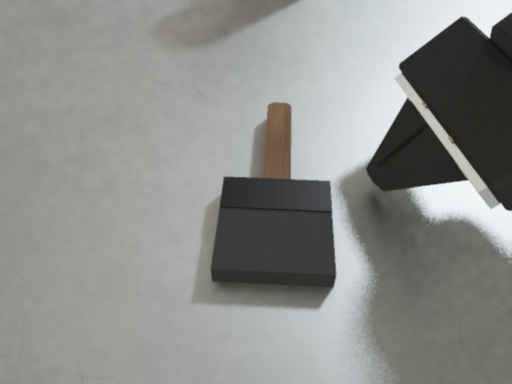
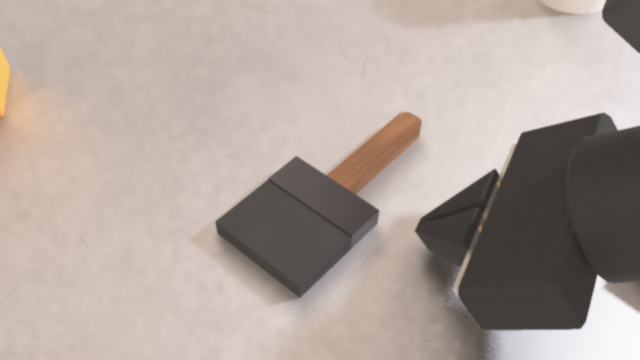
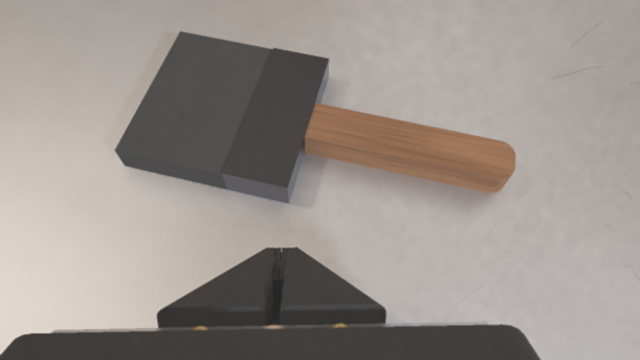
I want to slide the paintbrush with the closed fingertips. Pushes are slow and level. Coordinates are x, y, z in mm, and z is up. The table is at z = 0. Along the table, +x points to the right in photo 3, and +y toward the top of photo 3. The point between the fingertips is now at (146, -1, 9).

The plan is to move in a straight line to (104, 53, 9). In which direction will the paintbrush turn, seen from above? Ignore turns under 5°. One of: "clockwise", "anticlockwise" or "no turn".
clockwise

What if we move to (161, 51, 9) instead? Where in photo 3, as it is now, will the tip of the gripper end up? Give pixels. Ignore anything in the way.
(324, 144)
